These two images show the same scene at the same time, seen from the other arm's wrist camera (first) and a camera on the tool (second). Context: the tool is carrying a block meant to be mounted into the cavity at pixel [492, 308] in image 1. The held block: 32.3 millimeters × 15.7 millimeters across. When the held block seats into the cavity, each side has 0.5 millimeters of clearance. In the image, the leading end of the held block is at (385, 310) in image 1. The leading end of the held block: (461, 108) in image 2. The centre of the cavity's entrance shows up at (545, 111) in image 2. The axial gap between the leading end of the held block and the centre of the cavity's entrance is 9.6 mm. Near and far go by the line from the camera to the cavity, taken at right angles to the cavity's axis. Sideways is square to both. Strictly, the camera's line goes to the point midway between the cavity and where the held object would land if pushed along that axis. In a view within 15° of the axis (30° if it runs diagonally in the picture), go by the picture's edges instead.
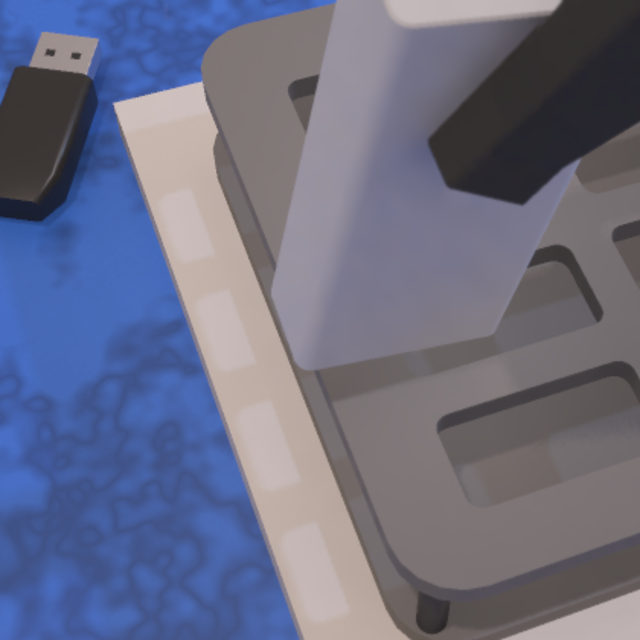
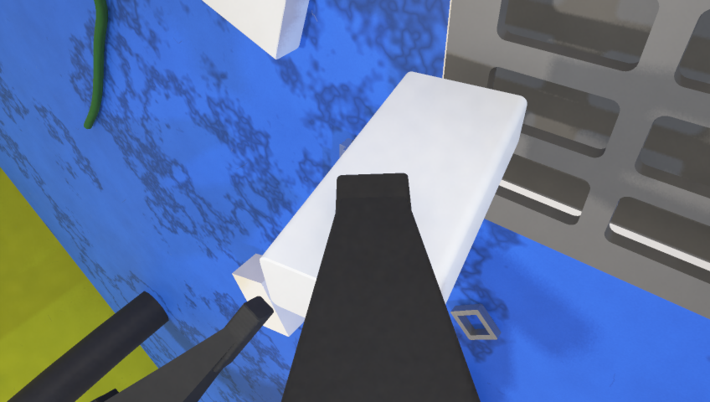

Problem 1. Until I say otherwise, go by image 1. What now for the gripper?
Tilt the block's rear end 11 degrees left, pivoting on its tip. Shift the block 16.6 mm right and 8.7 mm farther from the camera. Then push it straight in.
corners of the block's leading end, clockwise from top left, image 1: (266, 285), (464, 251), (499, 334), (298, 374)
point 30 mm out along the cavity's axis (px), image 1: (510, 188)
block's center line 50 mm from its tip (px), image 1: (468, 80)
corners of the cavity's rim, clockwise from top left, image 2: (490, 64), (623, 102), (601, 160), (481, 119)
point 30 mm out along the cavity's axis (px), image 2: (492, 171)
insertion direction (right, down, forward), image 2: [0.61, -0.54, 0.58]
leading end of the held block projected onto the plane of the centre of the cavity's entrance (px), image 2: (478, 93)
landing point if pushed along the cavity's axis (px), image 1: (384, 344)

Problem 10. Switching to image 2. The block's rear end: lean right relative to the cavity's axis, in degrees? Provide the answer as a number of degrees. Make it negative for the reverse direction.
+11

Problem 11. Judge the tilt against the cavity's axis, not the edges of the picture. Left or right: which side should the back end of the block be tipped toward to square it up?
Left
